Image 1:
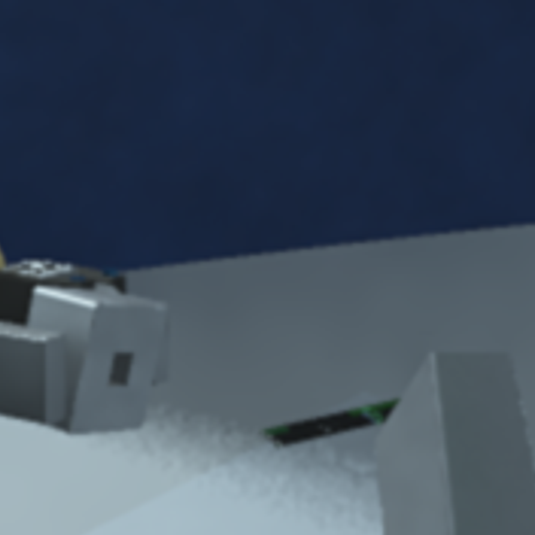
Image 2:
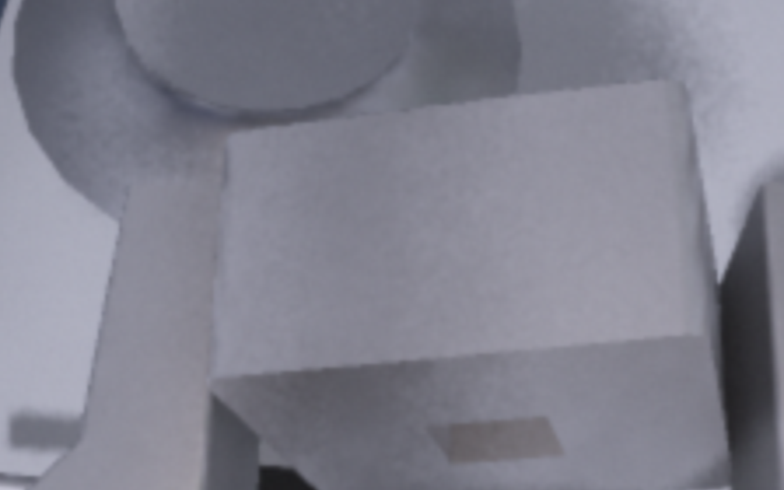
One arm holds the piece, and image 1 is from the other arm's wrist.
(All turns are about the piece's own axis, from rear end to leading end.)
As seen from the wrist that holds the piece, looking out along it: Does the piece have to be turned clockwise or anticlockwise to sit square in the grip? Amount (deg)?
12° clockwise
